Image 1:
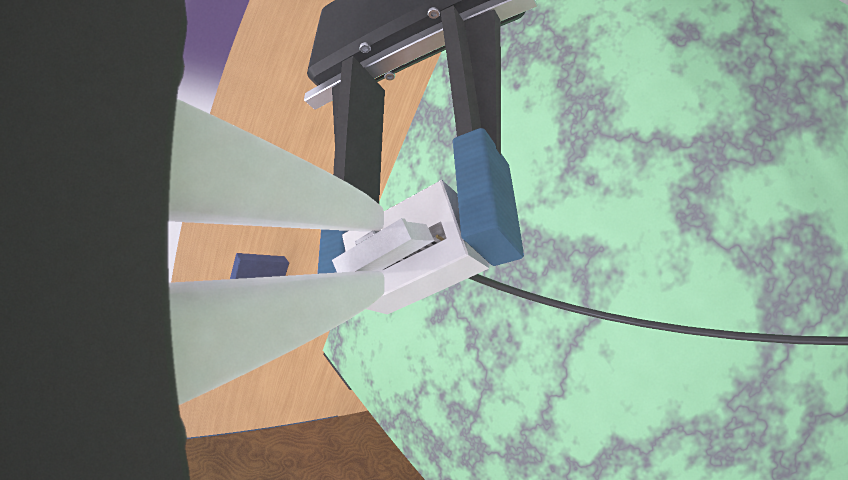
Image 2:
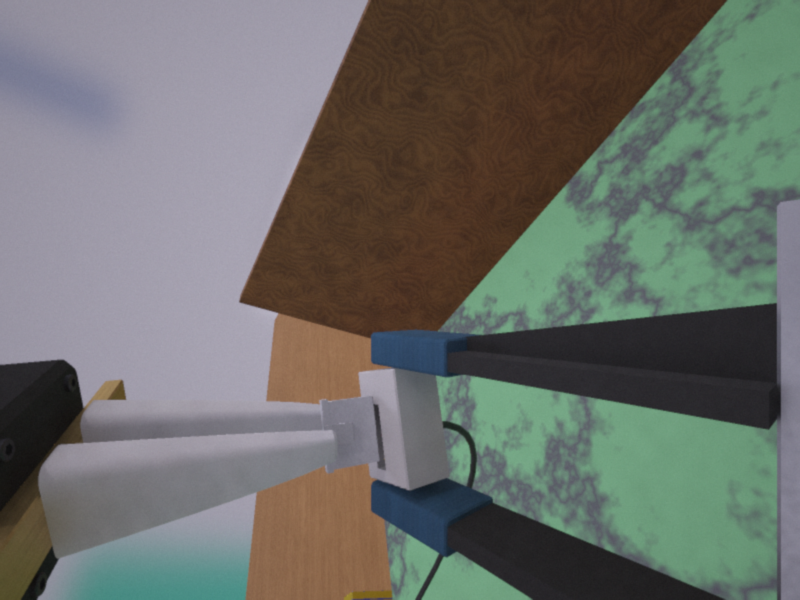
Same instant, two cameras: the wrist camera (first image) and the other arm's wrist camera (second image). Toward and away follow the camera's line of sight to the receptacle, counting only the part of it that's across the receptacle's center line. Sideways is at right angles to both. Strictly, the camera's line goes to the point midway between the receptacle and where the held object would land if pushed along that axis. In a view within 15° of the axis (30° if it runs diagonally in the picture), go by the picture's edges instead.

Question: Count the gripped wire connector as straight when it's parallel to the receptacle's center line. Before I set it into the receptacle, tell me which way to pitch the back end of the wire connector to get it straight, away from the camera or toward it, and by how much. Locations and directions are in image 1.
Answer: Away from the camera by 11.4°

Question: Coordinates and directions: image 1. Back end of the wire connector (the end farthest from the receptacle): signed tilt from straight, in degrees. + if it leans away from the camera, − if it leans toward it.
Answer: -11.4°

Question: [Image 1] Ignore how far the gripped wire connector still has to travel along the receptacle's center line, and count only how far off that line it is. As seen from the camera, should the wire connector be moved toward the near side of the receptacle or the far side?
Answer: near

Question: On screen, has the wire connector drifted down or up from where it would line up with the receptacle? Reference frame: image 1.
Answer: Down

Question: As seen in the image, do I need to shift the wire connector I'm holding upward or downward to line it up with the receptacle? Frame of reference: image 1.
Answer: upward

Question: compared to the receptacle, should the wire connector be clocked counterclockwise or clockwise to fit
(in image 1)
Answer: clockwise

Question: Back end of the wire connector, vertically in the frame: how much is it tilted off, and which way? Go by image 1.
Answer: 11.1°, down

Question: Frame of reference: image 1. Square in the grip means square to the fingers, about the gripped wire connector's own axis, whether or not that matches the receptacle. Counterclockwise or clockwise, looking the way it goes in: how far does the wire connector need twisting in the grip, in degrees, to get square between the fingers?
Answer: clockwise, 26.5 degrees

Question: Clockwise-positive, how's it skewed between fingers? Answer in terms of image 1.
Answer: -26.5°
